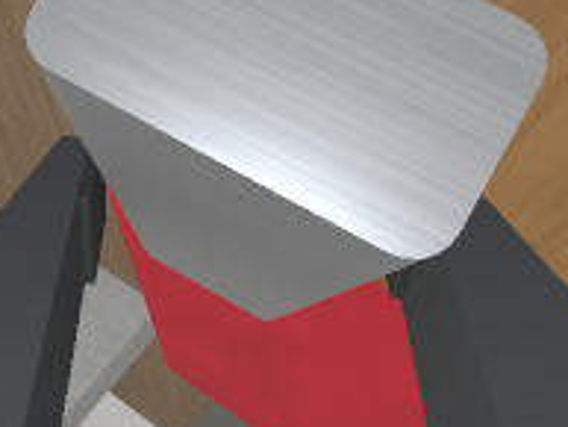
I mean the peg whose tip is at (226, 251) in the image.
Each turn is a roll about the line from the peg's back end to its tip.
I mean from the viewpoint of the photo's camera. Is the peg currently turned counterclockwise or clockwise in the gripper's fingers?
Clockwise
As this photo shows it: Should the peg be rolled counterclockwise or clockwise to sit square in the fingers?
Counterclockwise
